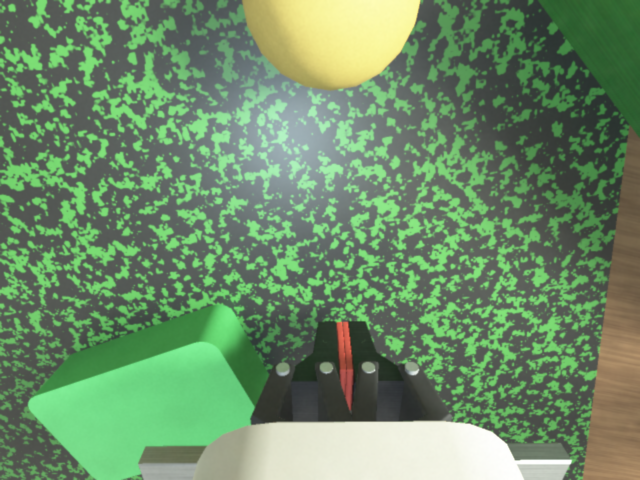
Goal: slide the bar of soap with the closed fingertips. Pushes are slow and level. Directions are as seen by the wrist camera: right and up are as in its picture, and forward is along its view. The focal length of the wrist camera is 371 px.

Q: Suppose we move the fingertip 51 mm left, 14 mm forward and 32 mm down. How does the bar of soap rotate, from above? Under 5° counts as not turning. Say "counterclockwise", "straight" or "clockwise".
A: clockwise
